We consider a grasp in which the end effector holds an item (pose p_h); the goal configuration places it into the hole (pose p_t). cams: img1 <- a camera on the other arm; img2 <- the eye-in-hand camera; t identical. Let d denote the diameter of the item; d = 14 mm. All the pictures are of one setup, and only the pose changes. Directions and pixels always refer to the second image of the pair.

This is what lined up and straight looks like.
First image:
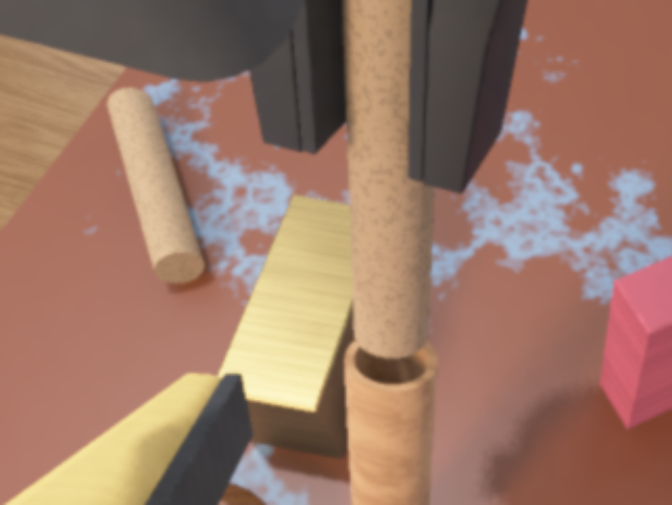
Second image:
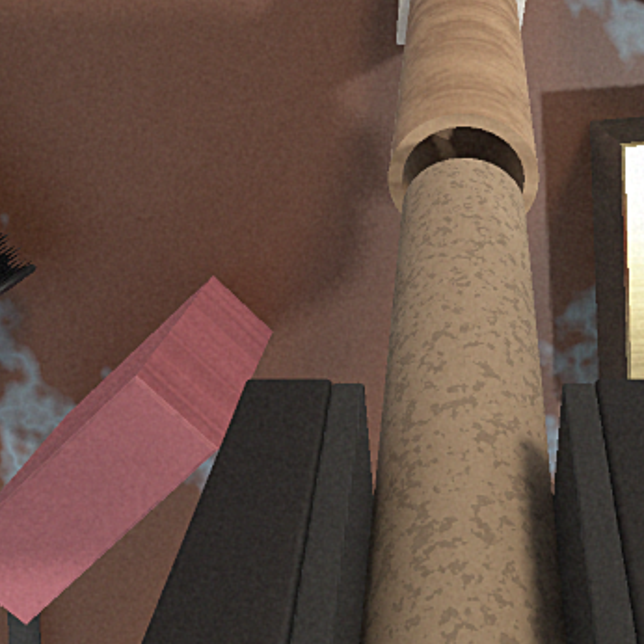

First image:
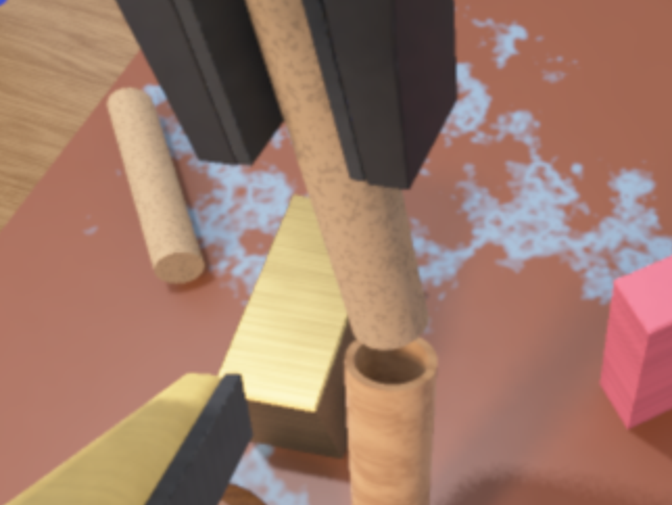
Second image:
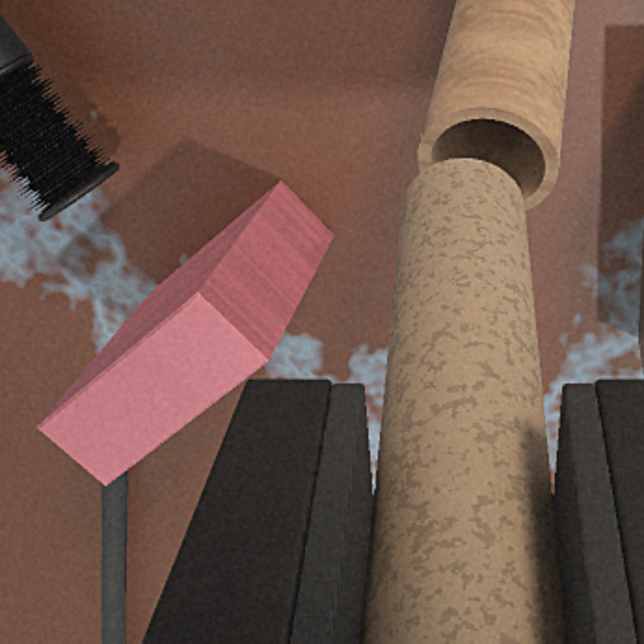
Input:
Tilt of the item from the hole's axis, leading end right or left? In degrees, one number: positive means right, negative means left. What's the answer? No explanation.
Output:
-6
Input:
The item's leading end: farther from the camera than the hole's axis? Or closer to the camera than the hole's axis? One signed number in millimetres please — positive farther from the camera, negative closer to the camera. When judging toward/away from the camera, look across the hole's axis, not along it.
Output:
-3.9
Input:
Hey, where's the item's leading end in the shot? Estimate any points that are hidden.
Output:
[463, 211]
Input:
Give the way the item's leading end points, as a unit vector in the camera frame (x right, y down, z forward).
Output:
[0.00, -0.59, 0.81]

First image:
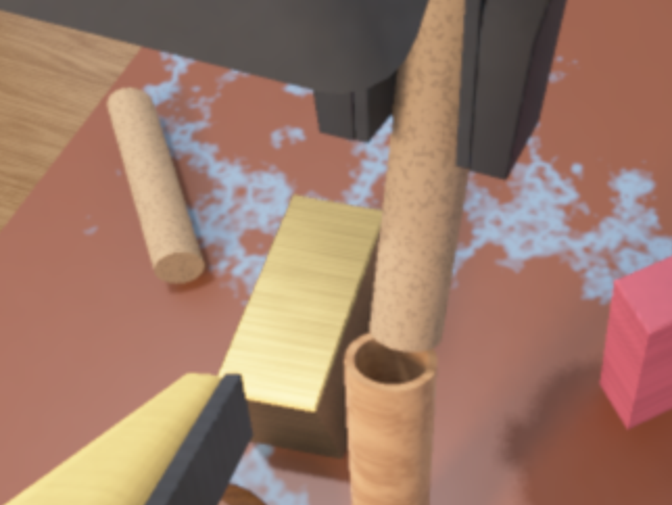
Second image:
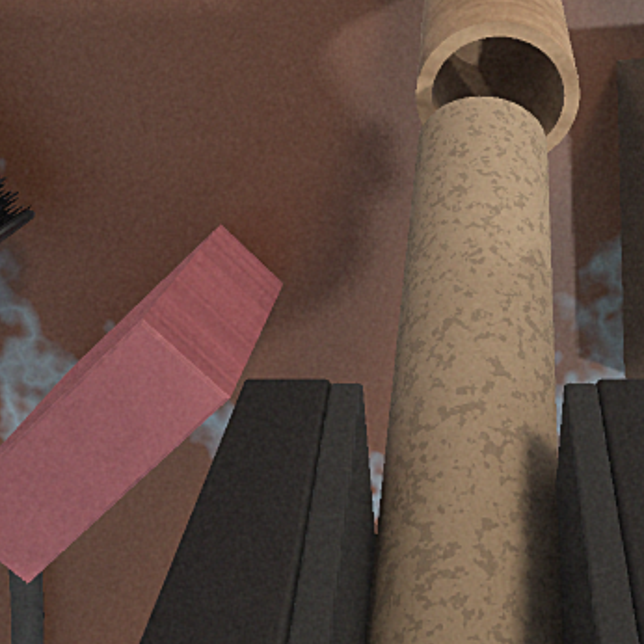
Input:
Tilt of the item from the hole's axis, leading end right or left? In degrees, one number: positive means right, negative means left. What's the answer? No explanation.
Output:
3
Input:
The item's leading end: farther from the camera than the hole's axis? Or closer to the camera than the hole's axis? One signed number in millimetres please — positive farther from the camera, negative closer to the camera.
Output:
3.3
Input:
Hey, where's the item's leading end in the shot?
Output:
[482, 147]
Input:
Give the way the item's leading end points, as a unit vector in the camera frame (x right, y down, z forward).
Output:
[0.04, -0.74, 0.67]

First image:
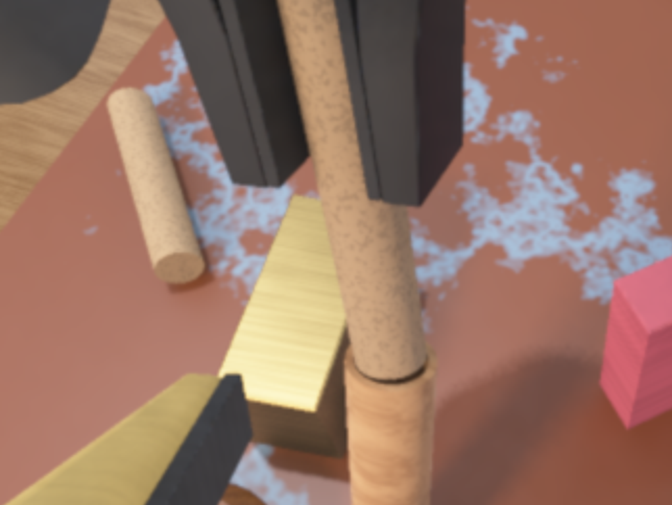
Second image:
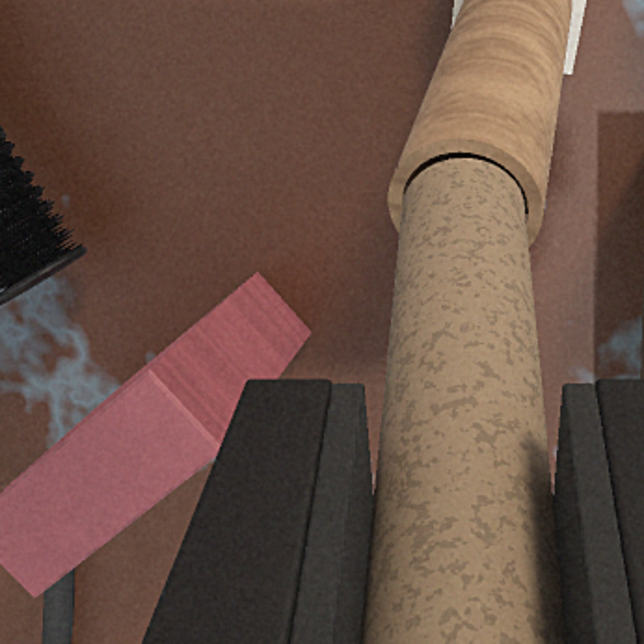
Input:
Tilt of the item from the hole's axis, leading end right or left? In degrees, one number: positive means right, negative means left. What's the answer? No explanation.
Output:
-8
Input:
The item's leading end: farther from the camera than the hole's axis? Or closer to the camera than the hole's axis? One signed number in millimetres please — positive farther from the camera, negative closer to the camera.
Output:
-0.3
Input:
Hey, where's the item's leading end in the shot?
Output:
[463, 211]
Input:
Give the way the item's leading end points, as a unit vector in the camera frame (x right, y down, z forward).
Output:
[0.00, -0.59, 0.81]
